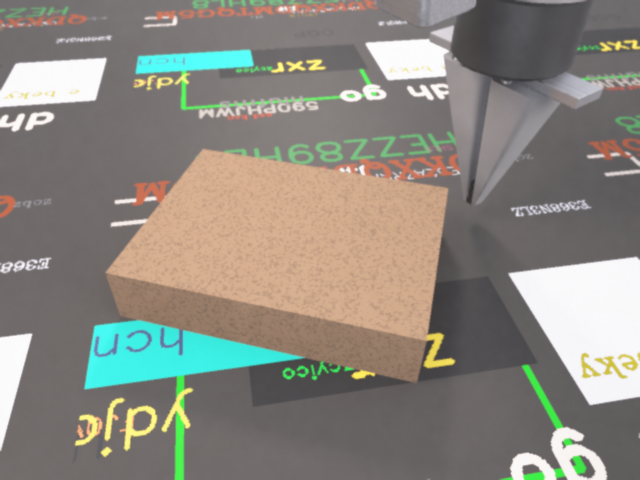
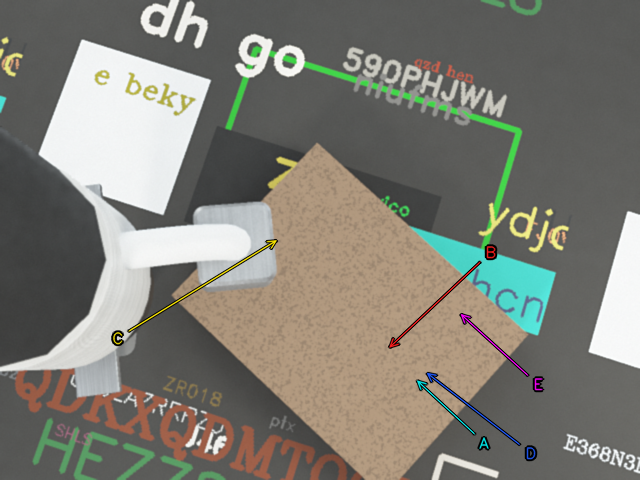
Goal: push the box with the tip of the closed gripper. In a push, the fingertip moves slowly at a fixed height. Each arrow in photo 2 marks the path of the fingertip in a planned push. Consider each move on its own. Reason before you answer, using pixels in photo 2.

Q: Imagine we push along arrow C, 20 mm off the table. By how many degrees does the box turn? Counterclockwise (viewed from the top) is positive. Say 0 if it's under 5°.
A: Center of mass: (348, 316)
Path: (128, 331) to (275, 240)
Looking along the push, its line passes 59 mm left of the center of mass.
Pushing on the left turns it clockwise.
Answer: -26

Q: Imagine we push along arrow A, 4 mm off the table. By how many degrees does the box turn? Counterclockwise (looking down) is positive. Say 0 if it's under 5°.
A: Center of mass: (348, 316)
Path: (474, 433) to (417, 381)
Looking along the push, its line passes 1 mm right of the center of mass.
That leaves almost no lever to turn it.
Answer: 0

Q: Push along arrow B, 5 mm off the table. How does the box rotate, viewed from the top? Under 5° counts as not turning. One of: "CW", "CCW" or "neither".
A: Center of mass: (348, 316)
Path: (479, 262) to (390, 346)
Looking along the push, its line passes 29 mm left of the center of mass.
Pushing on the left turns it clockwise.
Answer: CW
